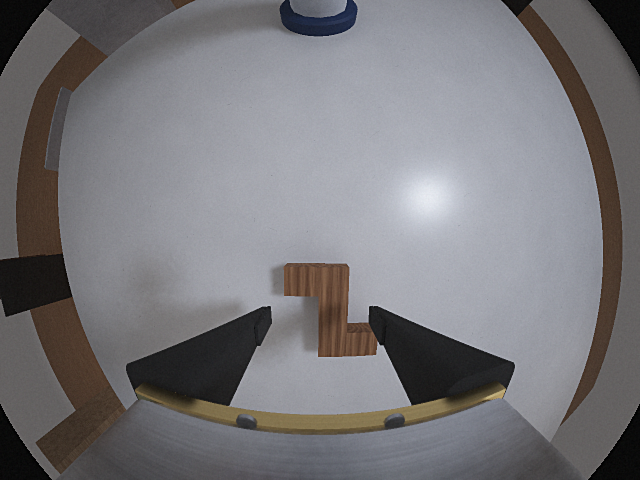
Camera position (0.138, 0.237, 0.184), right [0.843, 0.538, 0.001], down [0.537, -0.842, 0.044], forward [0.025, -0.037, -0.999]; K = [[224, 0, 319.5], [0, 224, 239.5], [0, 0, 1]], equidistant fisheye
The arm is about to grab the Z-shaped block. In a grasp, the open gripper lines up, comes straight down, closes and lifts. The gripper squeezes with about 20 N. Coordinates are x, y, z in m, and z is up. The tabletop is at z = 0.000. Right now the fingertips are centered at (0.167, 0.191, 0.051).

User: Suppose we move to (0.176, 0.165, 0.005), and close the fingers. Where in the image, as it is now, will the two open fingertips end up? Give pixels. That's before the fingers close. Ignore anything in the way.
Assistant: (277, 324) and (349, 324)

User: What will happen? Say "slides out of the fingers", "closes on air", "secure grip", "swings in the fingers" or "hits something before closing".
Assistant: hits something before closing

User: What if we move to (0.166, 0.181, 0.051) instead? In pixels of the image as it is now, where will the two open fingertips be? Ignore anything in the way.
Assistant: (263, 325) and (358, 326)

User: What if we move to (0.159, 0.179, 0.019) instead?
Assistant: (264, 306) and (343, 307)

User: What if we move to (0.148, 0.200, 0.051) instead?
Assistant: (254, 288) and (353, 289)

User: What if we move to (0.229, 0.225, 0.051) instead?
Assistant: (380, 321) and (458, 312)

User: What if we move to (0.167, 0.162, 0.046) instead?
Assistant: (253, 343) and (342, 346)

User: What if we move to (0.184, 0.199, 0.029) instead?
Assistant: (302, 308) and (386, 306)

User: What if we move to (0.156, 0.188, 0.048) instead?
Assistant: (256, 307) and (351, 309)
